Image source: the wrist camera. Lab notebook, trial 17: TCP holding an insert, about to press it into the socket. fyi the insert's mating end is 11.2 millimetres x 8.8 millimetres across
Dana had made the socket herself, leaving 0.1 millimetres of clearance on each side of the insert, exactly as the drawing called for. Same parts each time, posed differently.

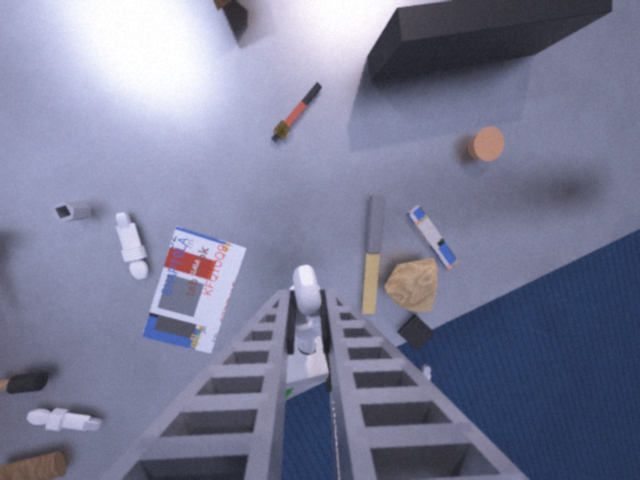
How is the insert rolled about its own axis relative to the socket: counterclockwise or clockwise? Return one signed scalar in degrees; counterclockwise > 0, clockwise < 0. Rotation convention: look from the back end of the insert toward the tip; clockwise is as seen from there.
0.0

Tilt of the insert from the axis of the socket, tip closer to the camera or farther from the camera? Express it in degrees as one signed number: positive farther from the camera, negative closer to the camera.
0.0

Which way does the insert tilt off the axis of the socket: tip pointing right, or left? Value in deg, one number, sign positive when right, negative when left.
0.0

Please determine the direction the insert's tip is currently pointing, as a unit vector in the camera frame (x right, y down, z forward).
[-0.02, 0.62, 0.78]

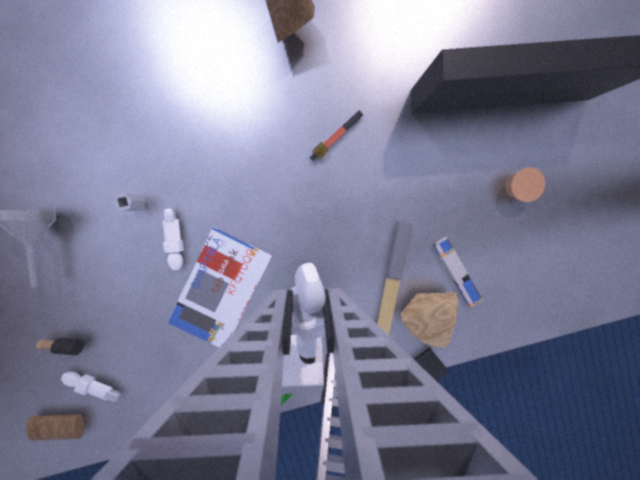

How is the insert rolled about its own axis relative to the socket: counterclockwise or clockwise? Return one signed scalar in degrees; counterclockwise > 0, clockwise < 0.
15.6

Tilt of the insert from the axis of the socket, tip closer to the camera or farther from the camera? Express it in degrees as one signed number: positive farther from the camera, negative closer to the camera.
0.0

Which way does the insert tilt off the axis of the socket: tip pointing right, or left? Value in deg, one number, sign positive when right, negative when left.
-1.2

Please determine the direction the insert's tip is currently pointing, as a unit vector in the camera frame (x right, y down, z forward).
[-0.05, 0.67, 0.74]

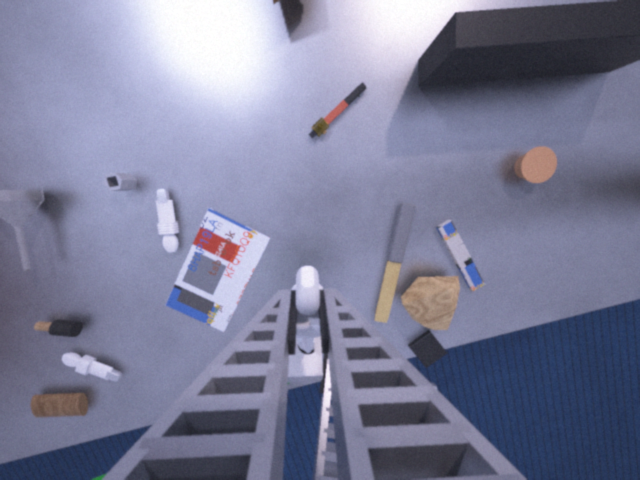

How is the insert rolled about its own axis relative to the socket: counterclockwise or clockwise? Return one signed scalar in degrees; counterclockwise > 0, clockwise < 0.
0.0

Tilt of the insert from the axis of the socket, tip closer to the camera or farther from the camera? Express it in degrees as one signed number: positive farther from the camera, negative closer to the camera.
0.0

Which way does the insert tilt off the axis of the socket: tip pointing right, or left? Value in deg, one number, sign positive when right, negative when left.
-0.2

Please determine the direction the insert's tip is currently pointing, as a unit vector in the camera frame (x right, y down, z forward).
[-0.03, 0.61, 0.79]

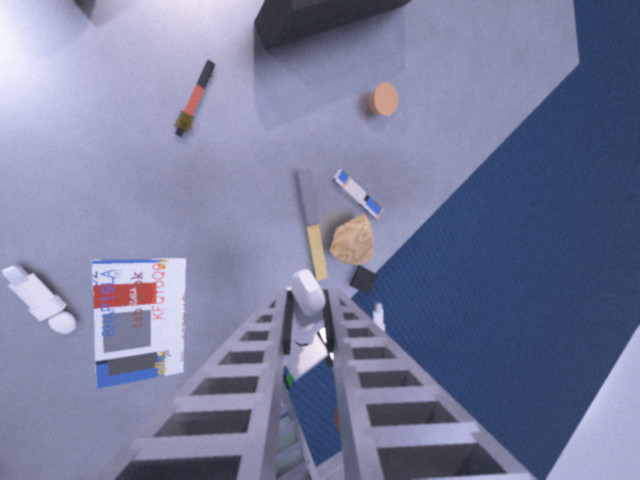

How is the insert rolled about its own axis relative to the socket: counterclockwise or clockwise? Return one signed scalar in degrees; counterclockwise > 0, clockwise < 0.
-5.9

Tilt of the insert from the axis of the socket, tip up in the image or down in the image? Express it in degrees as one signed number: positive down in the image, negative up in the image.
1.1

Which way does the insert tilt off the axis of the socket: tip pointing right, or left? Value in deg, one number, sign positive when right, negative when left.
0.9

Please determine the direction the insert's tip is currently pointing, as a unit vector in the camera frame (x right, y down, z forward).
[-0.08, 0.54, 0.84]

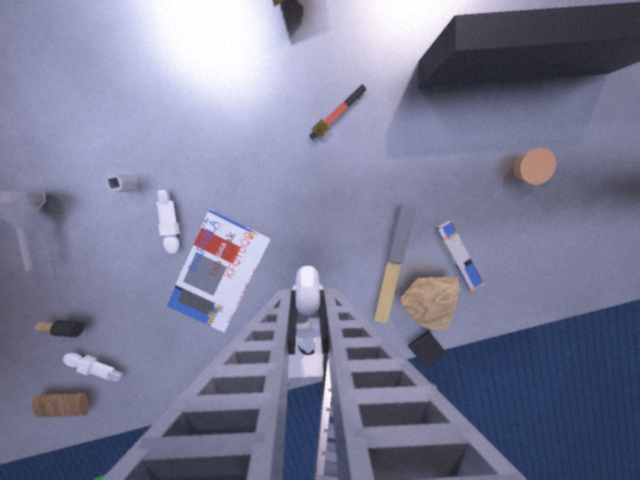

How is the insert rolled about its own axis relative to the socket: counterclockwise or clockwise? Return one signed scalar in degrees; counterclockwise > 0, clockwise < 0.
0.0

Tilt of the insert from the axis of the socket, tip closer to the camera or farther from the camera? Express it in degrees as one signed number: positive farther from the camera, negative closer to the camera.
0.0

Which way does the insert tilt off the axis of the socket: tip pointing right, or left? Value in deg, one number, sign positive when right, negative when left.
0.0

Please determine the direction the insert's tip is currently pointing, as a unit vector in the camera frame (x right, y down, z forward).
[-0.03, 0.61, 0.79]

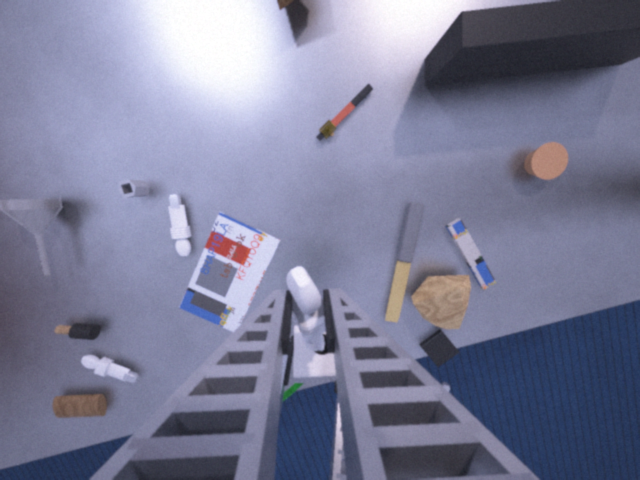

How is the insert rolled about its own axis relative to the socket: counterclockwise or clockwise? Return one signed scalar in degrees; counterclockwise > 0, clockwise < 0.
26.8

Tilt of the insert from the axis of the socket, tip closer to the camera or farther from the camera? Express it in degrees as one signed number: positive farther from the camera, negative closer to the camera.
-0.1

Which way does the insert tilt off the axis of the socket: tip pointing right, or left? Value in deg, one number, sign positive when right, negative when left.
3.1

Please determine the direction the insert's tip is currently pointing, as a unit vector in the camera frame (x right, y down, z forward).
[0.06, 0.61, 0.79]

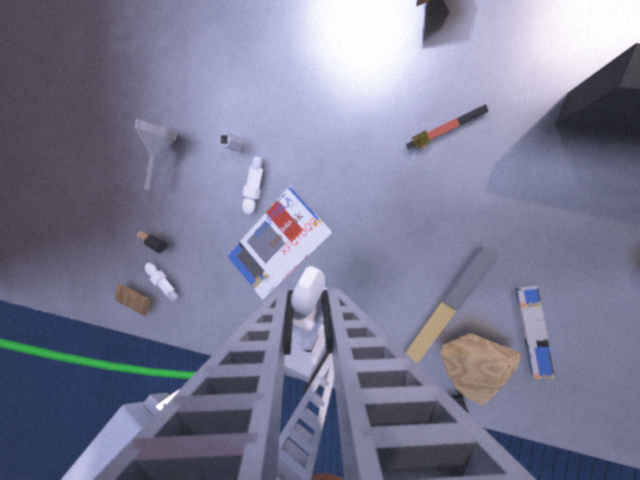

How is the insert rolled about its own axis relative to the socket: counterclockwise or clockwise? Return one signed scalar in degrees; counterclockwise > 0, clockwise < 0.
0.0

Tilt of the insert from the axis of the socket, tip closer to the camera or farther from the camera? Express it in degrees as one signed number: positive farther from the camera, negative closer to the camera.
0.1

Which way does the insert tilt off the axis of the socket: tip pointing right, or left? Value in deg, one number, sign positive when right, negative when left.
0.0

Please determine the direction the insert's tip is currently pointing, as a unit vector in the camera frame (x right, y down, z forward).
[-0.03, 0.60, 0.80]

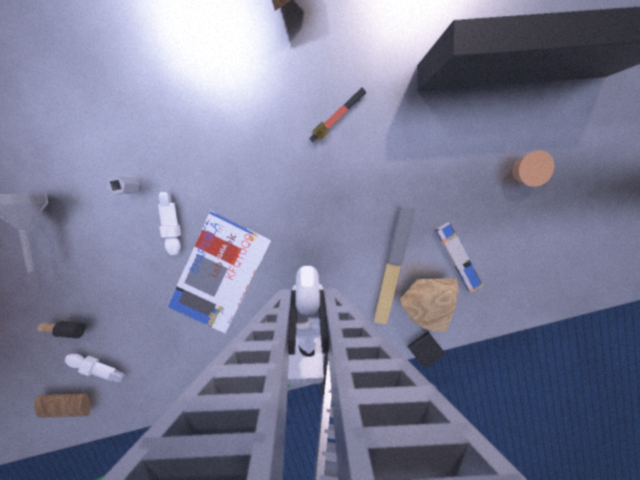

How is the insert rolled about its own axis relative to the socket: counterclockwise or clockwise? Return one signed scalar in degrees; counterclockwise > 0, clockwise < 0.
0.0

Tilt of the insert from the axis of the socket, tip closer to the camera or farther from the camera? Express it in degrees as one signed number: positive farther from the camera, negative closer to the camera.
-0.2

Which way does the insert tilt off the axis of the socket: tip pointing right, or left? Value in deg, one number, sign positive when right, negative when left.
0.3

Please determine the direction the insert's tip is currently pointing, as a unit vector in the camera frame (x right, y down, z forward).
[-0.02, 0.61, 0.79]
